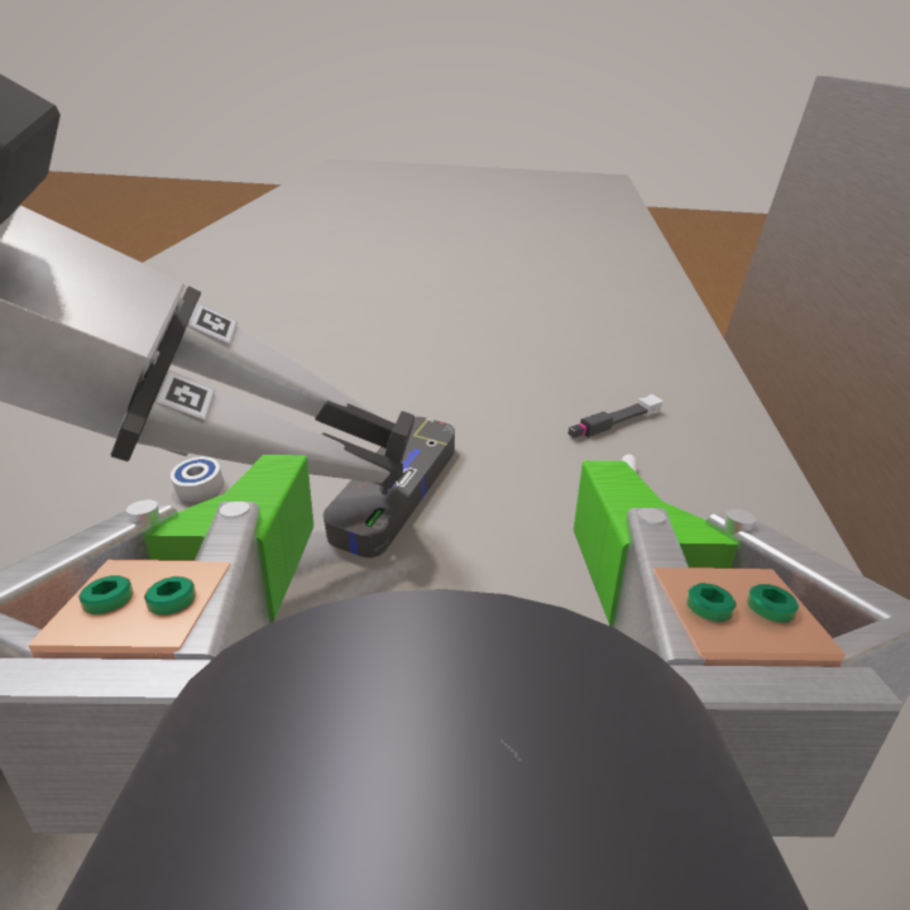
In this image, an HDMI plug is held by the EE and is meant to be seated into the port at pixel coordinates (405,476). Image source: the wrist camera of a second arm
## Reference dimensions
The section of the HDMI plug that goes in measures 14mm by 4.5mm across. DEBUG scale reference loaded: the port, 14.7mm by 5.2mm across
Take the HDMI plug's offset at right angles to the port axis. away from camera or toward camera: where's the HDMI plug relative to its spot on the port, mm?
toward camera, 10.8 mm

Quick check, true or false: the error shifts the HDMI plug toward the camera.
True

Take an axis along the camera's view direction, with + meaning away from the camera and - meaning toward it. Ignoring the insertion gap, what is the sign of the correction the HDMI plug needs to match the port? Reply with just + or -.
+

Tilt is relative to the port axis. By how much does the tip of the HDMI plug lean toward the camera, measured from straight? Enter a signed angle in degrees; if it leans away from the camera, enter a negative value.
-17.4°

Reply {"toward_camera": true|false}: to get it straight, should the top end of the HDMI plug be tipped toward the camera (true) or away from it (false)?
{"toward_camera": false}

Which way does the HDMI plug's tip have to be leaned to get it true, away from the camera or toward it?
Toward

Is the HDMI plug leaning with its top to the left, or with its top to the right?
Top to the right

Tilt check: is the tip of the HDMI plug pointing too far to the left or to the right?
left

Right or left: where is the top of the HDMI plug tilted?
right

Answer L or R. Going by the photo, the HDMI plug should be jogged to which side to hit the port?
R

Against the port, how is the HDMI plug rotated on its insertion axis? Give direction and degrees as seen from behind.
Anticlockwise 11.2°
